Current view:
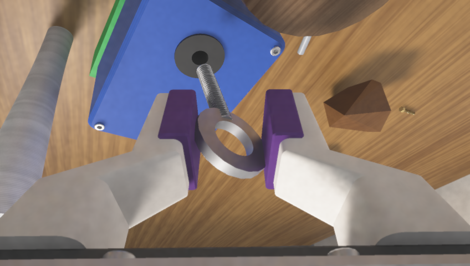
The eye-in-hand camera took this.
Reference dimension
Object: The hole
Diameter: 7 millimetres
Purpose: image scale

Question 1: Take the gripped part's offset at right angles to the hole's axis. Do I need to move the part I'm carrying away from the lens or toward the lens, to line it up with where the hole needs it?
I need to move it away from the lens.
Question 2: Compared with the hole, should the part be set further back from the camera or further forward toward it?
Further back
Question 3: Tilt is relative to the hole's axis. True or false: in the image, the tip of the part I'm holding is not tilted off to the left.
False
